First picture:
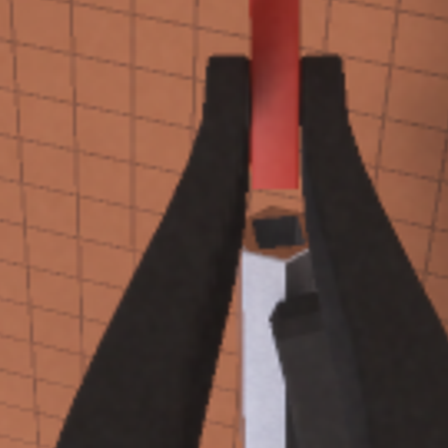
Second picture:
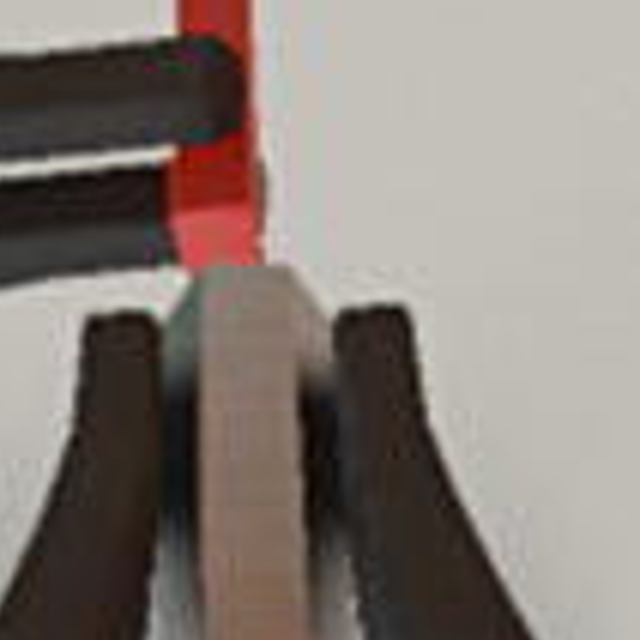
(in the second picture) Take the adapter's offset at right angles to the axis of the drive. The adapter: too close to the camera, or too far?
Too close
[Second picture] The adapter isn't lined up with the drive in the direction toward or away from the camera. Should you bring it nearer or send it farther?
Farther
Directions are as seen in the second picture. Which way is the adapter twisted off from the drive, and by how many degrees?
Clockwise, 9°
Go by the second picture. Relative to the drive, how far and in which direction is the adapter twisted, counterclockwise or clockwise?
It's twisted 9° clockwise.
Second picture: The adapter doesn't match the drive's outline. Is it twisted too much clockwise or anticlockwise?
clockwise
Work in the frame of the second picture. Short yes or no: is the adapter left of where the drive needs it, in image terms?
No
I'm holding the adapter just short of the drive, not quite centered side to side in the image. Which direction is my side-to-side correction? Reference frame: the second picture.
Leftward.
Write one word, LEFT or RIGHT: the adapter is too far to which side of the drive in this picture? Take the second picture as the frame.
RIGHT
